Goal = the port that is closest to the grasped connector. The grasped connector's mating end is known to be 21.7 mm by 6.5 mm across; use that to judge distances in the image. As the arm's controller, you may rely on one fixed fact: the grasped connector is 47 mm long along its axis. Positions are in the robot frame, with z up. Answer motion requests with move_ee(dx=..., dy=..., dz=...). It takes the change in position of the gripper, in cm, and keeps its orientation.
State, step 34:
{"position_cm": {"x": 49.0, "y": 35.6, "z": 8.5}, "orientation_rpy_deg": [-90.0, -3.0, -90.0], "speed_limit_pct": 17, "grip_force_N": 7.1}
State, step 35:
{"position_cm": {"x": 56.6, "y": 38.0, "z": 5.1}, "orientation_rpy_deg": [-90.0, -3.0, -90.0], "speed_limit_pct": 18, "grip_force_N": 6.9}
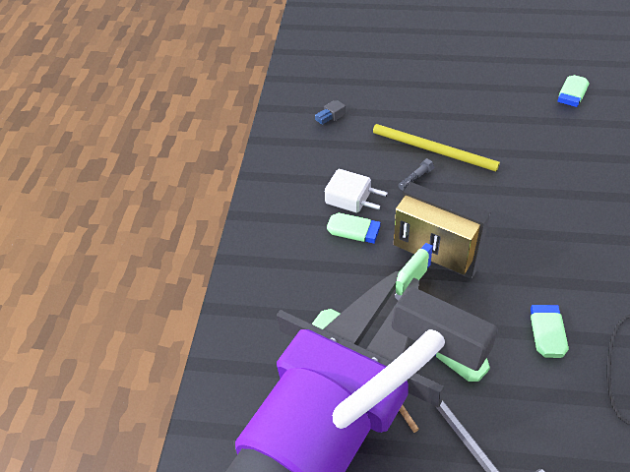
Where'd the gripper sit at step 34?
{"x": 49.0, "y": 35.6, "z": 8.5}

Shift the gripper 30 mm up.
move_ee(dx=0.0, dy=0.0, dz=3.0)
